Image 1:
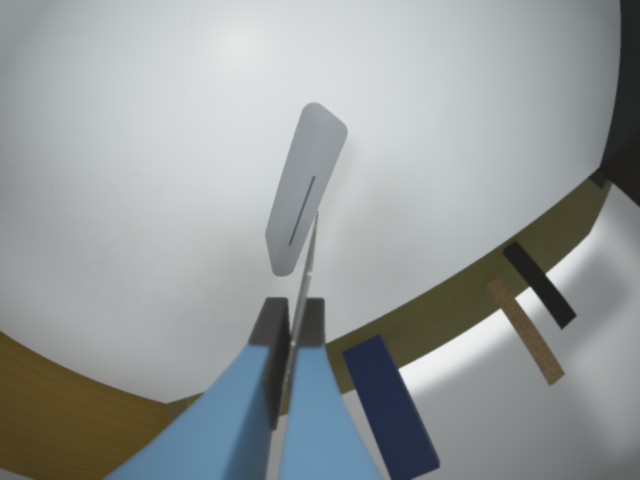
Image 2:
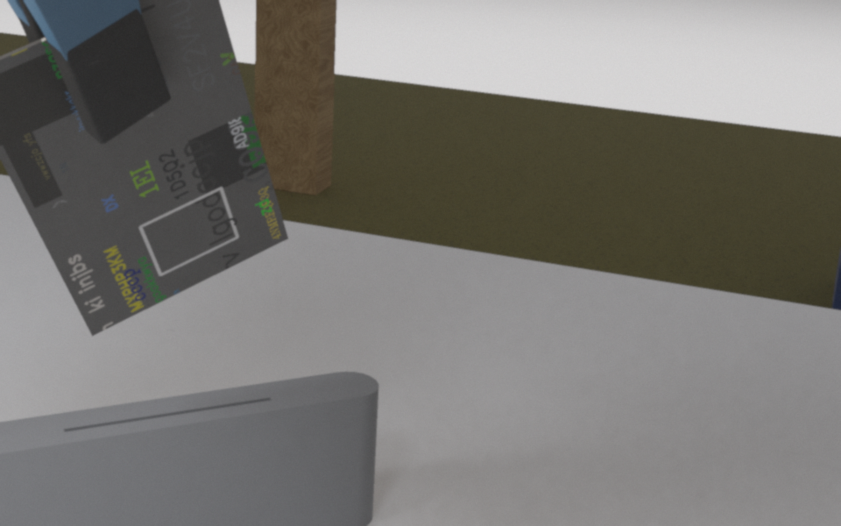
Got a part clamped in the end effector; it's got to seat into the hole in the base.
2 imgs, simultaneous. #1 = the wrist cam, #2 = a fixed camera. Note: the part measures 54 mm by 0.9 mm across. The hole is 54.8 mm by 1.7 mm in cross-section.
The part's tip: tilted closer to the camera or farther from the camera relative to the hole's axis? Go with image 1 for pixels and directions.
farther
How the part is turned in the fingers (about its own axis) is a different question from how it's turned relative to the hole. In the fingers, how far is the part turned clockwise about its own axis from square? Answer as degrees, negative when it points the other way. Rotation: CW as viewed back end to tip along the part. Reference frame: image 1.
13
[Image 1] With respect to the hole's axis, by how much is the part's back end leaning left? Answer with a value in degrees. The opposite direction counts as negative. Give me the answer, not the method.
8
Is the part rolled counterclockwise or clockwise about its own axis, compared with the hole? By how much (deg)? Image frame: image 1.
counterclockwise, 3°
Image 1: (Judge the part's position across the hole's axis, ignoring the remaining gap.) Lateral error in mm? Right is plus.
-5.7 mm
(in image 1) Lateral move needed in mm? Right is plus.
5.7 mm
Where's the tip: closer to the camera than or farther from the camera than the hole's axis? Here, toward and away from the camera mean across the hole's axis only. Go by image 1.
farther
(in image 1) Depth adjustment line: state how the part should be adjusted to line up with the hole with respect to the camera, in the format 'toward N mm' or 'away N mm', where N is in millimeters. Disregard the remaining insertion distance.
toward 1.9 mm
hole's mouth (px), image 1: (300, 213)
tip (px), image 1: (306, 259)
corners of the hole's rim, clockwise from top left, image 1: (312, 176), (315, 177), (290, 245), (288, 245)
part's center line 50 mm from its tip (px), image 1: (299, 304)
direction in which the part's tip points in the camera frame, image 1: [0.00, -0.27, 0.96]
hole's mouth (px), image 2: (171, 414)
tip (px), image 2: (191, 285)
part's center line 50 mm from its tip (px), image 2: (136, 146)
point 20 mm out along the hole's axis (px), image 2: (170, 343)
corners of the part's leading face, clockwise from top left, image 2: (96, 331), (282, 239), (283, 241), (97, 334)
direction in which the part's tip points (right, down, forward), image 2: [0.11, 0.63, 0.77]
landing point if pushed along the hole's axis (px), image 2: (192, 417)
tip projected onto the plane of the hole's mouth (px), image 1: (292, 219)
